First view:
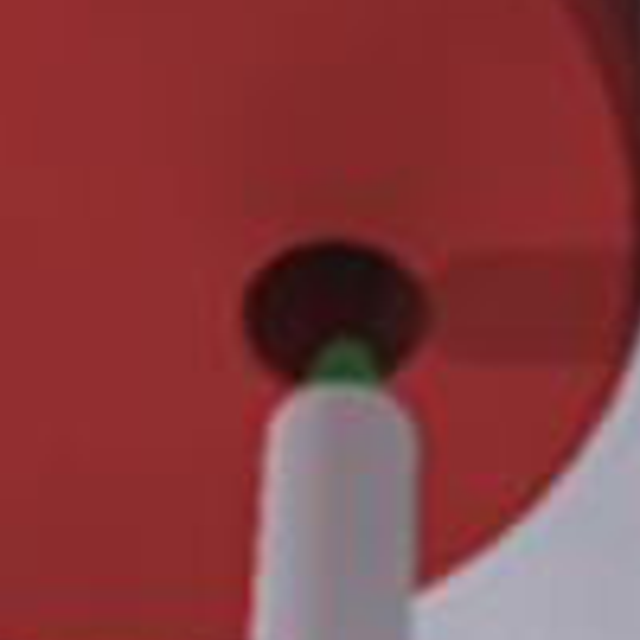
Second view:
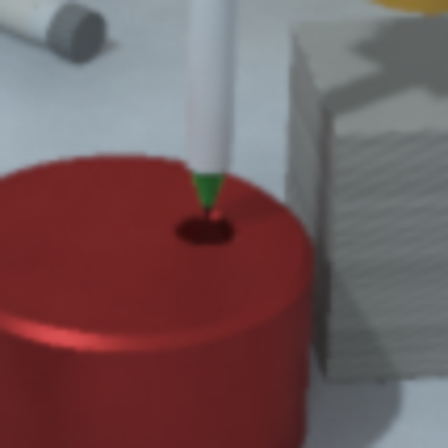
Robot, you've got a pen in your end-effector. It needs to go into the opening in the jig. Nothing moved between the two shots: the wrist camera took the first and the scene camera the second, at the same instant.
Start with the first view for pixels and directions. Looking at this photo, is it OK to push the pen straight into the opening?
Yes. It's lined up and straight, so slide it straight in.
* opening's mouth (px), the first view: [334, 321]
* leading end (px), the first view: [346, 331]
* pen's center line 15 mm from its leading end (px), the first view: [338, 503]
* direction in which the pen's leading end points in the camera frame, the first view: [0.00, -0.42, 0.91]
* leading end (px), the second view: [207, 215]
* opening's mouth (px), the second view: [206, 229]
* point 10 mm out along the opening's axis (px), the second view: [208, 176]
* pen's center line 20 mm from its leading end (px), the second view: [210, 108]
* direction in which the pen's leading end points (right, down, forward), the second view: [-0.04, 0.88, 0.47]
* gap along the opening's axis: 2 mm
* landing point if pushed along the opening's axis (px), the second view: [207, 226]
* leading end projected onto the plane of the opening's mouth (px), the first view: [347, 310]
